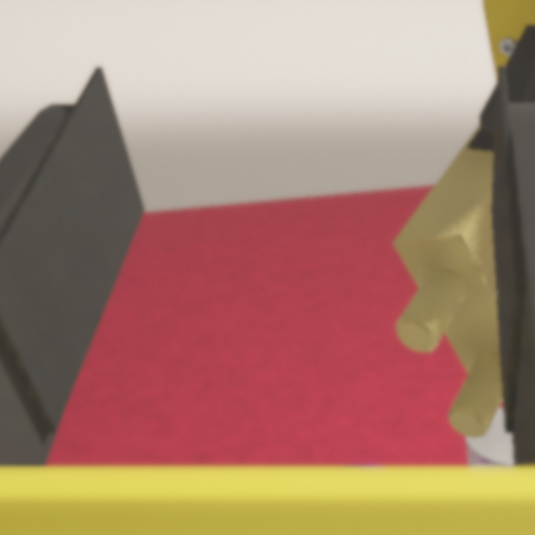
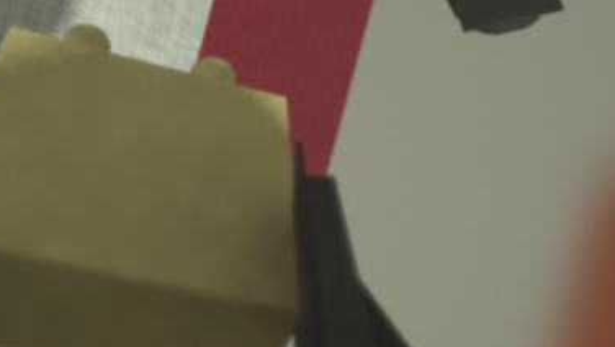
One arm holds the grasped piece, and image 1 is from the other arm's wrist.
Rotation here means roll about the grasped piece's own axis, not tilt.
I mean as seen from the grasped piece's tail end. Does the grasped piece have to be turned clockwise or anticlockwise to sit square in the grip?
Anticlockwise
